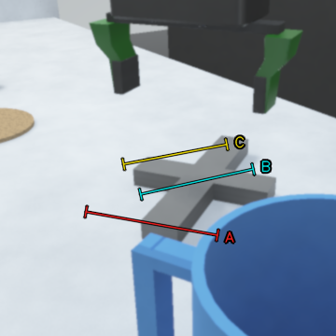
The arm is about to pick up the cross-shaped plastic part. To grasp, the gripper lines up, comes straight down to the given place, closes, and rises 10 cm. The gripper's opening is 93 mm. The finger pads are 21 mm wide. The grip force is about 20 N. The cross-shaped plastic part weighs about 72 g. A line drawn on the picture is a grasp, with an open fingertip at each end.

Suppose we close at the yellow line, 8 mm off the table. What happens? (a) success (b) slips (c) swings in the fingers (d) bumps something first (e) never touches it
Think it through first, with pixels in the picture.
Open fingertips: (123, 164) and (226, 144)
Way in: a finger hits the cross-shaped plastic part at (234, 143).
Answer: d
